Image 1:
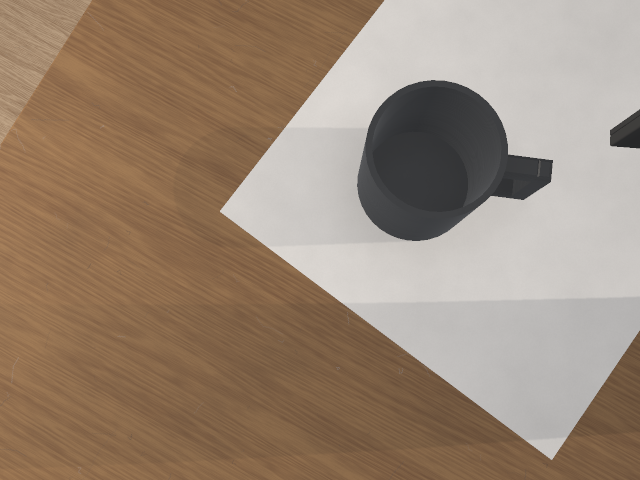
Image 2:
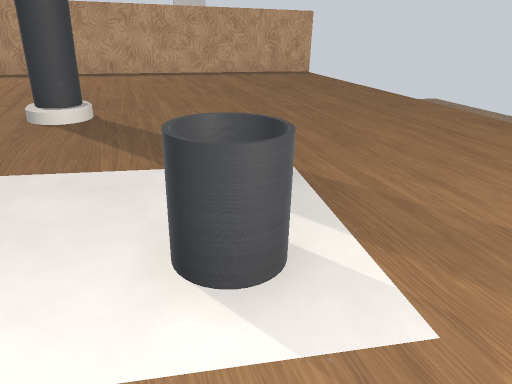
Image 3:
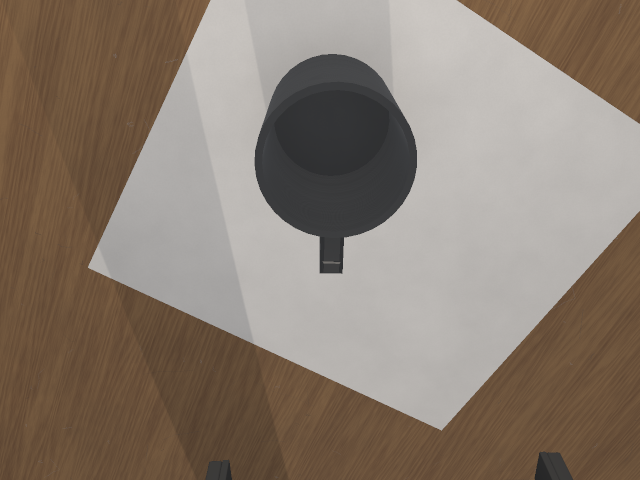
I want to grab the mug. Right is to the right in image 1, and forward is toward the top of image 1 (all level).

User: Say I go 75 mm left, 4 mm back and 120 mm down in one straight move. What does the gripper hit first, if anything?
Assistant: Nothing
